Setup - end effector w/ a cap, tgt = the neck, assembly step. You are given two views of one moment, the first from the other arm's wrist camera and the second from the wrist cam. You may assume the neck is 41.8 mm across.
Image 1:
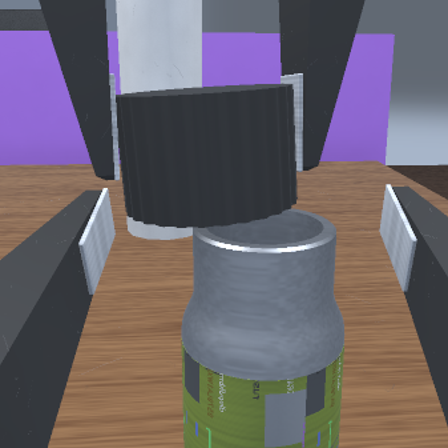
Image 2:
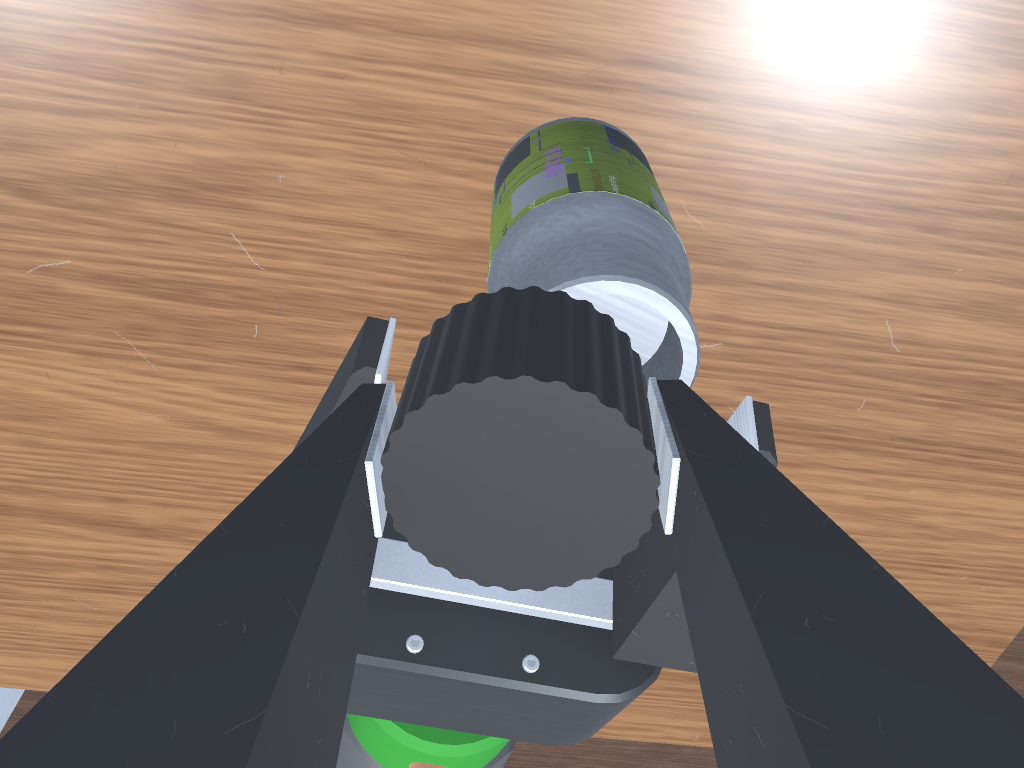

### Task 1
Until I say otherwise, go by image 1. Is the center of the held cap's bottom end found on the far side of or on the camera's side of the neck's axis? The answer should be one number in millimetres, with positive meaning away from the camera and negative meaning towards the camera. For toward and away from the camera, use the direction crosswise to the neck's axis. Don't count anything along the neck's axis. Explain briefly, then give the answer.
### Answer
Image 1: leading end at (212, 202), neck at (264, 224)
Image 2: leading end at (526, 392), neck at (600, 366)
Let g be the gap along the axis, d the offset away from image 1's camera, and s the offset to the right in image 1
s ≈ -14.9 mm
In image 1 it looks 5.9 mm out along the axis: 0.95 g + 0.3 d + 0.02 s = 5.9
In image 2 it looks 2.8 mm out along the axis: 0.56 g - 0.75 d + 0.34 s = 2.8
Solving: g = 8.0 mm, d = -4.5 mm
=> -4.5
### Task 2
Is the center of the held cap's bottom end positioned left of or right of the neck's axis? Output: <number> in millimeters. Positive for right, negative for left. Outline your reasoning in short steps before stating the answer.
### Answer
Leading end at (212, 202), neck at (264, 224)
Gap along the axis ≈ 7.9 mm
Pushed straight on, it lands at (212, 229)
Its miss has a component of 51.9 px left
Scale that way ≈ 3.47 px/mm
Offset = 51.9 / 3.47 = 15.0 mm
=> -15.0
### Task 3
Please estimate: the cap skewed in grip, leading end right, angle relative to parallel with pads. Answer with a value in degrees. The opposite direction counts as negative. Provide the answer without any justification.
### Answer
+3
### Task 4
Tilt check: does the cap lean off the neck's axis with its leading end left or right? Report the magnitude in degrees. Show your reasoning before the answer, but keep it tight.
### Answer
Leading end at (212, 202)
30 mm back along its center line: (204, 93)
If it were straight, that would be at (211, 93)
The difference has a component of 7.3 px left
At about 3.75 px/mm, that's 7.3 / 3.75 = 1.9 mm
Its rear end leans asin(1.9 / 30) = 4° that way, so its leading end points right
=> Right, 4 degrees
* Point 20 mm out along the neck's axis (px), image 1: (265, 157)
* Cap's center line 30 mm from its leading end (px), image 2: (518, 489)
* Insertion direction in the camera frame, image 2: [0.00, -0.57, 0.82]
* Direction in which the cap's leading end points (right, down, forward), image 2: [0.06, -0.55, 0.84]
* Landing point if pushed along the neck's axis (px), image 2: (526, 370)
